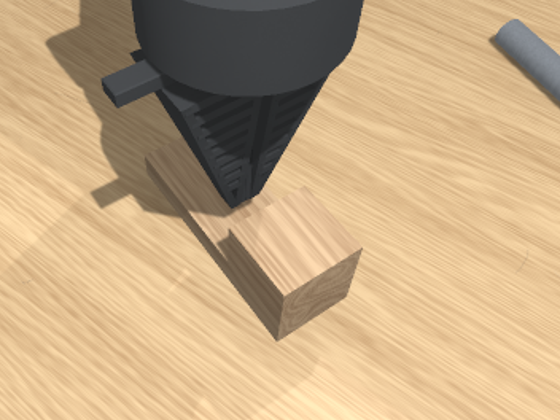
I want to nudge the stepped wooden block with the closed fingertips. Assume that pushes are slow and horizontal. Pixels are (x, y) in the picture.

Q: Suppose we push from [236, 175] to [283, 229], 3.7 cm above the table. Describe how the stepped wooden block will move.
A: It slides along with almost no turn.
